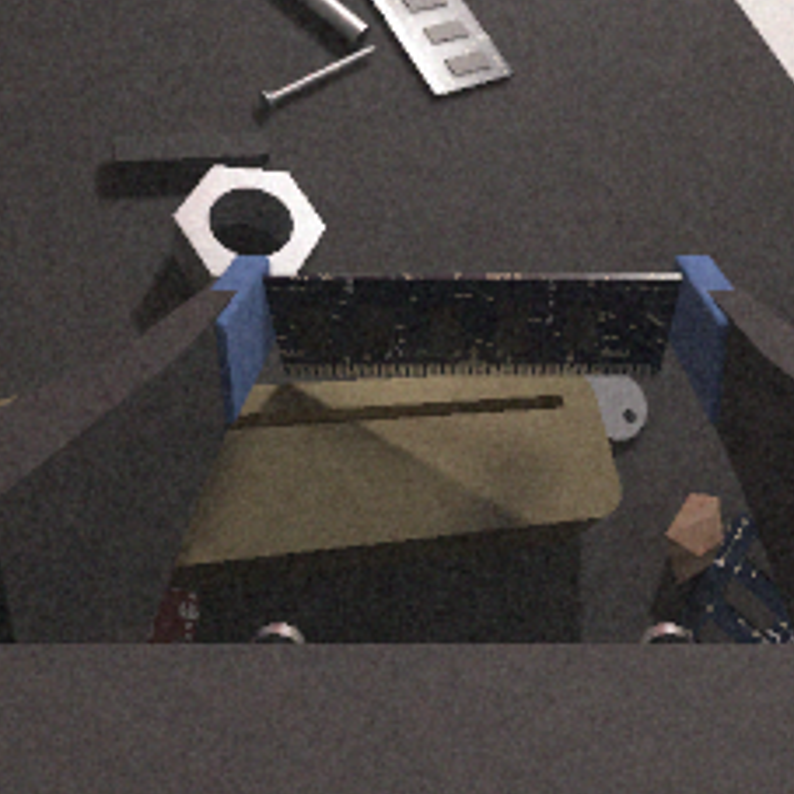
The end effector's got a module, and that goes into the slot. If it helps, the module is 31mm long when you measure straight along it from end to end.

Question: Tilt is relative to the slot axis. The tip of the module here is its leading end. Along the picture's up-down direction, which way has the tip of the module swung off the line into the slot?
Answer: Downward
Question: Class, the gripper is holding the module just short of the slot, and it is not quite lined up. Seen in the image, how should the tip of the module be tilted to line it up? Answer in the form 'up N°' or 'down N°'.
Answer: up 12°
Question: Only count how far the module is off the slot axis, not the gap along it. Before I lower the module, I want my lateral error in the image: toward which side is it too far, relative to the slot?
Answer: The right.
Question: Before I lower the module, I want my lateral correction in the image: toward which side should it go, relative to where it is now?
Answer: The left.
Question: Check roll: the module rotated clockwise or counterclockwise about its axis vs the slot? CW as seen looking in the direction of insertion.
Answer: Clockwise
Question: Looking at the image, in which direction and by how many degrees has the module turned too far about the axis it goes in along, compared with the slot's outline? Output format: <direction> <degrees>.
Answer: clockwise 13
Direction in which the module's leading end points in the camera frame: [0.00, 0.66, 0.75]
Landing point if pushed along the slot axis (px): (453, 398)
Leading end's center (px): (472, 373)
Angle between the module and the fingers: 62°
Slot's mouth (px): (397, 411)
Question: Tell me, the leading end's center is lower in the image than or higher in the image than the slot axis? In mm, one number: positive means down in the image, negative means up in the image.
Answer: -5.2
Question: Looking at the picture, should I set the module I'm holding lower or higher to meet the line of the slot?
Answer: lower
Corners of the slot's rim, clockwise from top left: (205, 416), (561, 394), (564, 407), (206, 431)
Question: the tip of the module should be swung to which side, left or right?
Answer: left
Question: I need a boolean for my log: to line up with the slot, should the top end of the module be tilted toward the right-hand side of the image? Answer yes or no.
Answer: yes
